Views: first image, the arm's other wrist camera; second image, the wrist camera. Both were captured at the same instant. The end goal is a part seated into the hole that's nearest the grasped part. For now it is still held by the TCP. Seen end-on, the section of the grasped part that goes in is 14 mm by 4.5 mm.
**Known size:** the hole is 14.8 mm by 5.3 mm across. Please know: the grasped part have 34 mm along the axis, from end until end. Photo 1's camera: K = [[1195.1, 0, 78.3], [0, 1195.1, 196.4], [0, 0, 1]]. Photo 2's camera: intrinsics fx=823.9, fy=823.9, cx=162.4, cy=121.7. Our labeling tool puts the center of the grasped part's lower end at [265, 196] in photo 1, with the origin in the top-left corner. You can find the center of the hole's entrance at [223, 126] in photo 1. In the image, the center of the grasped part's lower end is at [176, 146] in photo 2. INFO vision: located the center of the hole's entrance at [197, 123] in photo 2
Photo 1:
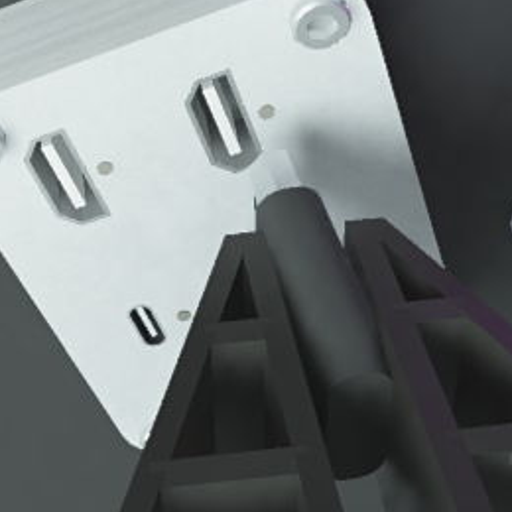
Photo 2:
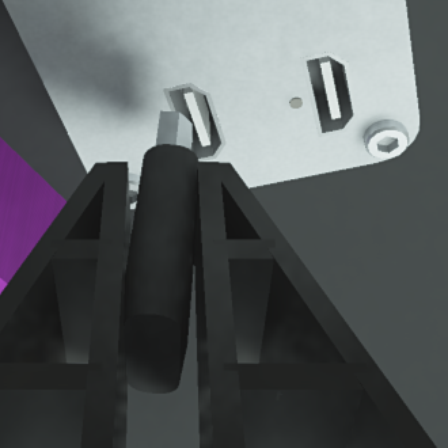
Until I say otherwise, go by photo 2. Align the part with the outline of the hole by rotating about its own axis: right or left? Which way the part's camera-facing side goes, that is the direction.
Left

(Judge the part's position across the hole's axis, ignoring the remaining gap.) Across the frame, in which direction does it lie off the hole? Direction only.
left

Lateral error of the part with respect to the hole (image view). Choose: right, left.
Left

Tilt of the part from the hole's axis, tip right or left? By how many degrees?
Right, 5 degrees

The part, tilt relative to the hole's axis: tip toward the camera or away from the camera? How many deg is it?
Toward, 1 degree

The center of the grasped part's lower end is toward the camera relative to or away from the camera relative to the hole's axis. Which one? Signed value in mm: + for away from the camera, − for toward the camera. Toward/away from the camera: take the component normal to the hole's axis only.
-3.7

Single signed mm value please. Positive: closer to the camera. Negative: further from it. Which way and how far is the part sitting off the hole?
3.7
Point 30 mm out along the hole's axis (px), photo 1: [267, 311]
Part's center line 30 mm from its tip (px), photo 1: [343, 394]
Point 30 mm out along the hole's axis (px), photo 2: [203, 276]
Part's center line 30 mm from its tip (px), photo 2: [156, 323]
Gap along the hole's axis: 9.4 mm
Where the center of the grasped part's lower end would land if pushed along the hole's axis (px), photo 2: [175, 105]
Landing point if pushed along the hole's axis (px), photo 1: [251, 145]
